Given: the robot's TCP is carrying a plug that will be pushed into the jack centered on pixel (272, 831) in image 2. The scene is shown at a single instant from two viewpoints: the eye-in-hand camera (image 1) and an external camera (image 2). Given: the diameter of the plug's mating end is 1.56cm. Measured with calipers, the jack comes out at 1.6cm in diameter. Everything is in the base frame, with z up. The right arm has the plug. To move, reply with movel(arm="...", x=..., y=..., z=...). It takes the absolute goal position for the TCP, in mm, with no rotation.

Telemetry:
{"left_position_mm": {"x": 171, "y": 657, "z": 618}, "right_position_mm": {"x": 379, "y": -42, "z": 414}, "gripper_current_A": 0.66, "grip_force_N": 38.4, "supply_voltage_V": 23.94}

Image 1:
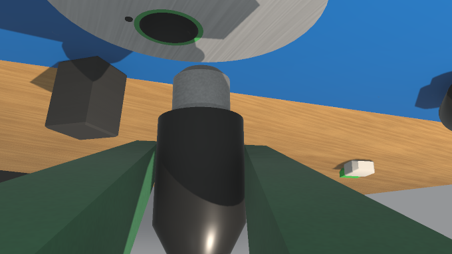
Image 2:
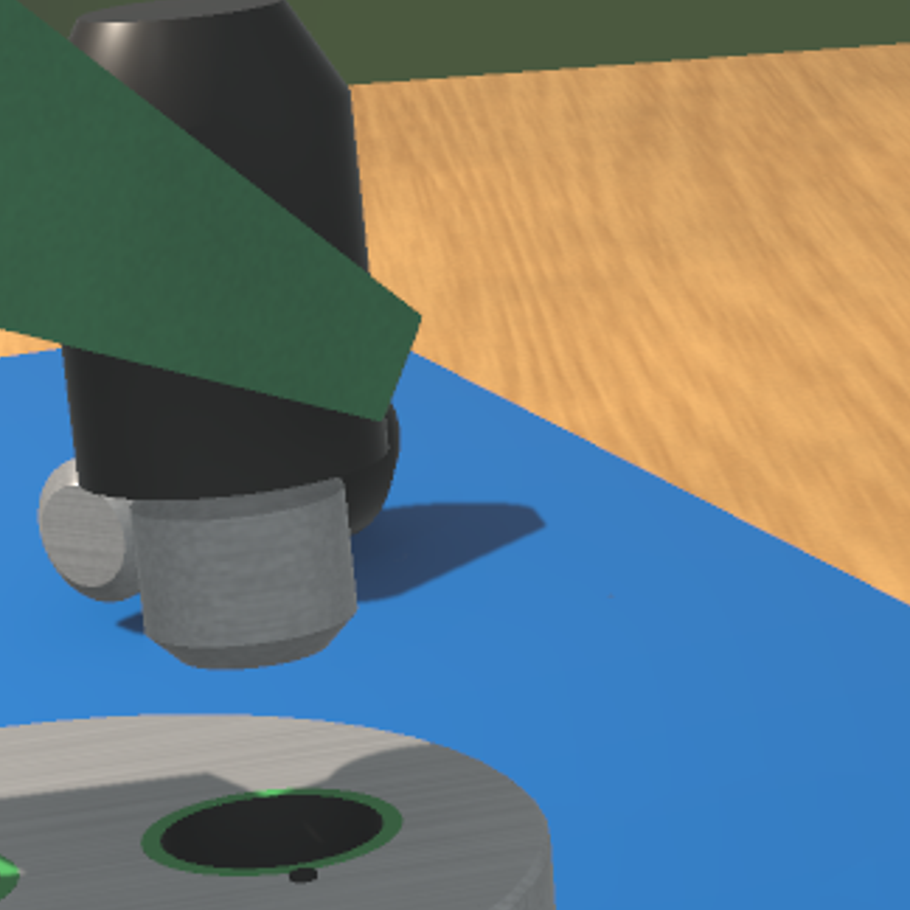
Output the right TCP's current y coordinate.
-42 mm
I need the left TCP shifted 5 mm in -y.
movel(arm="left", x=171, y=652, z=618)
